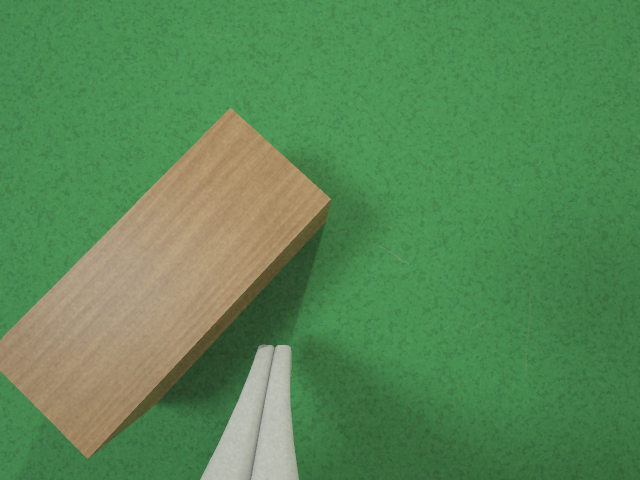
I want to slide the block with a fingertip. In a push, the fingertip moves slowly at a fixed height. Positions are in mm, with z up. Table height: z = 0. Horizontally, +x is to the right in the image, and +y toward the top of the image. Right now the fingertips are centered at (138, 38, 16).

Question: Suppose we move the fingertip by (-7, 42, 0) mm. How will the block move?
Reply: It slides, and turns counterclockwise by about 25° (seen from above).
